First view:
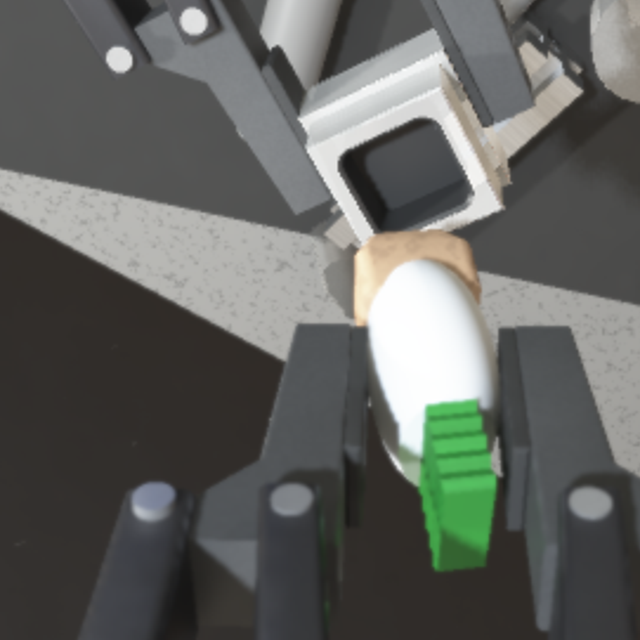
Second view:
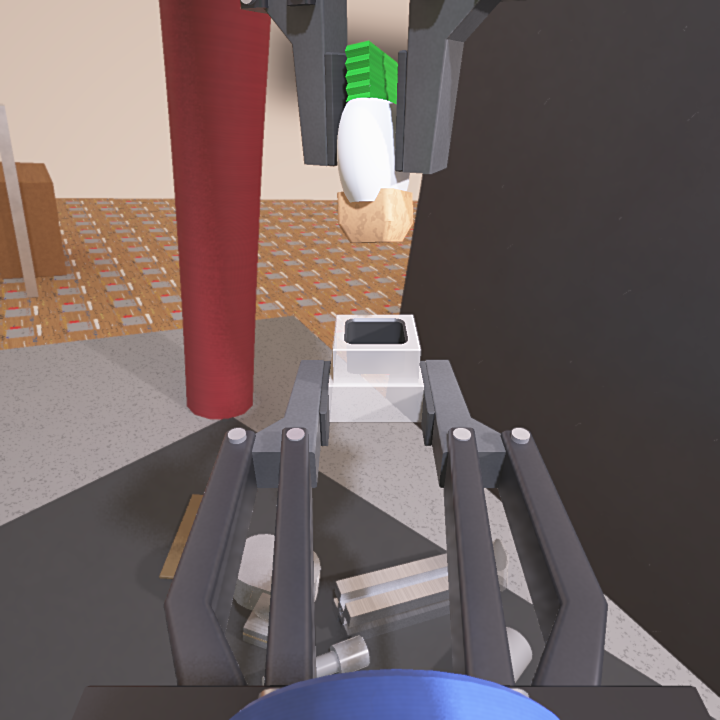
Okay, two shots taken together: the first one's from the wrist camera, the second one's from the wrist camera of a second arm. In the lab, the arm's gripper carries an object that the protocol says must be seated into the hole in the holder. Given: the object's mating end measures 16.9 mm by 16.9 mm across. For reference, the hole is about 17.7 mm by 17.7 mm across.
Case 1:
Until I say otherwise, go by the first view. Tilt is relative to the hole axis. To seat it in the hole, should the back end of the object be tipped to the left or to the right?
left
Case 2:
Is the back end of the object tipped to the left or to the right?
right
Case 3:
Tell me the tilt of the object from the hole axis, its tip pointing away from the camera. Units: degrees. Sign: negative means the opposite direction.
-15
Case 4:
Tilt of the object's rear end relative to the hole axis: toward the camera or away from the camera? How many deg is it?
Away, 15°
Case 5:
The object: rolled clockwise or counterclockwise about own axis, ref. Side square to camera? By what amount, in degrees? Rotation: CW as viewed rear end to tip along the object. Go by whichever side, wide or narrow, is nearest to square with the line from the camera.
Clockwise, 11°
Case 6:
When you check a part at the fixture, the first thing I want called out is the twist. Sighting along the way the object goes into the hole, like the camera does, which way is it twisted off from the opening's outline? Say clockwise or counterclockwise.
clockwise
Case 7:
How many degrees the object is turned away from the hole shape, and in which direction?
27° clockwise
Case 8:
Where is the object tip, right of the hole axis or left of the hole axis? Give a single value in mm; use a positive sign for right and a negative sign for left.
0.0
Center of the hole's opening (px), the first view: x=406, y=180
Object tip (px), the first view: x=406, y=260
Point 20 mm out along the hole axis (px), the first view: x=406, y=237
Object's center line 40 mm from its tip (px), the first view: x=453, y=475
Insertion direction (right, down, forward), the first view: [0.02, -0.52, 0.85]
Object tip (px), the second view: x=376, y=242
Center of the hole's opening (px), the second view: x=375, y=330
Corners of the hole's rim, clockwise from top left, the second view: x=347, y=319, x=402, y=319, x=406, y=343, x=346, y=343
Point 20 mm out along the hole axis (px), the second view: x=376, y=268
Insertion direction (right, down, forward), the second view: [0.00, 0.88, 0.48]
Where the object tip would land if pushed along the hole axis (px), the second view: x=375, y=331
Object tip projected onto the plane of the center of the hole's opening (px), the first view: x=406, y=178
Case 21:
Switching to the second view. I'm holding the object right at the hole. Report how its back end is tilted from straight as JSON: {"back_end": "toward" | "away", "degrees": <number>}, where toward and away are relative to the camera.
{"back_end": "away", "degrees": 17}
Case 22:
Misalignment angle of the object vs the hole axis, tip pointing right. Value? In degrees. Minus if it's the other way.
+2
